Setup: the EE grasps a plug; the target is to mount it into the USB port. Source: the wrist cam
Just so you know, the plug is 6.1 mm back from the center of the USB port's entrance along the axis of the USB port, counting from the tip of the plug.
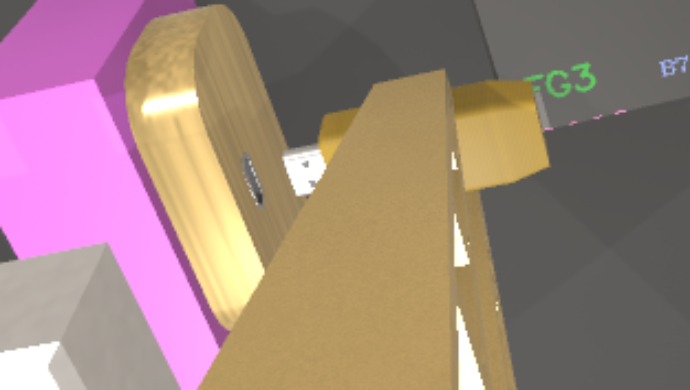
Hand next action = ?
It's lined up and straight, so guide it straight in.
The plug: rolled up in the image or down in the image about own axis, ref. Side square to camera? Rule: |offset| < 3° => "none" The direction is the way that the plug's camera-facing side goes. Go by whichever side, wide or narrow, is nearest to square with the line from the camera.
Down
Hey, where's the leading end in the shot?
(290, 173)
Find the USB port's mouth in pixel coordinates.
(253, 181)
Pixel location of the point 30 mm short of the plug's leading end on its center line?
(478, 135)
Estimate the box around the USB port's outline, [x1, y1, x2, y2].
[244, 157, 262, 204]
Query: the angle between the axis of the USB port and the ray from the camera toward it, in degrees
71°
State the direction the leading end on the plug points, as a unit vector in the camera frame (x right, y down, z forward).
[-0.97, 0.21, 0.13]
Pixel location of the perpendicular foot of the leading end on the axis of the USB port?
(290, 173)
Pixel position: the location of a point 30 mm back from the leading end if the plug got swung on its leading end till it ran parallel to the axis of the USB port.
(478, 135)
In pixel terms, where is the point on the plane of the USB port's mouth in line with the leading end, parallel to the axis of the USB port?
(253, 181)
